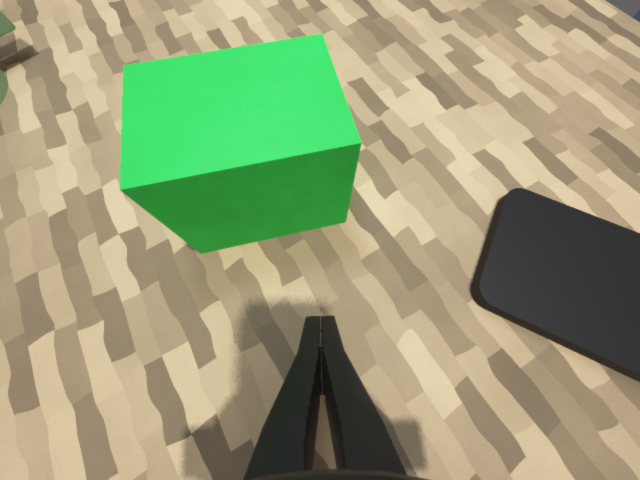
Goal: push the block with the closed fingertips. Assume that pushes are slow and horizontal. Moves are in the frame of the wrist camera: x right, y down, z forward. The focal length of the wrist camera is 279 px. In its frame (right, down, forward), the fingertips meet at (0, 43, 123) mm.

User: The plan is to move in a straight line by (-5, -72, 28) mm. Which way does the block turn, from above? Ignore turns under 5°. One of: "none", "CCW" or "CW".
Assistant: CCW
